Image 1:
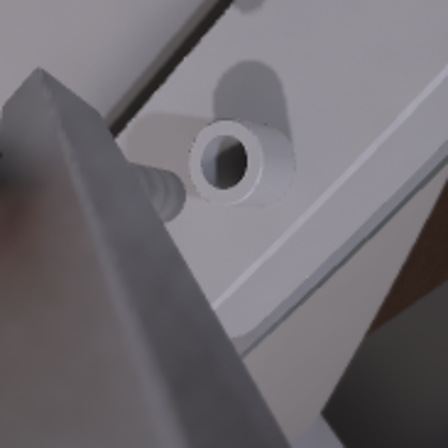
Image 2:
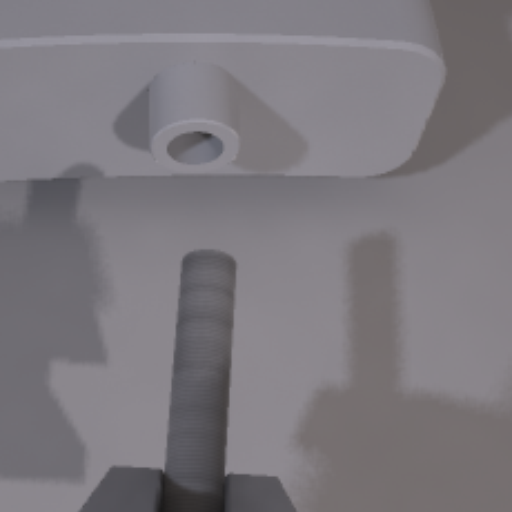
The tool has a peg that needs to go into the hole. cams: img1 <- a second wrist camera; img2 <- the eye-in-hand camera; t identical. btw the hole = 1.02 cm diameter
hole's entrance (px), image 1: [224, 162]
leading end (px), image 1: [162, 196]
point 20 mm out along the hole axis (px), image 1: [165, 155]
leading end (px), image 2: [209, 263]
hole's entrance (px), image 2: [195, 148]
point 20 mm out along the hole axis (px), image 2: [199, 243]
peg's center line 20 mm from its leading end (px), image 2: [201, 380]
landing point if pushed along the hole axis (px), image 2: [202, 117]
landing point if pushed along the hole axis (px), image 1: [249, 201]
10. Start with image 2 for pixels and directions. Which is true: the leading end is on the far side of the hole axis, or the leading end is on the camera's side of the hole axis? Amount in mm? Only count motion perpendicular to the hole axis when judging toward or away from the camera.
9.2 mm to the camera's side
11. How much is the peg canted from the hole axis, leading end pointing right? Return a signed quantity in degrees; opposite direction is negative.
6
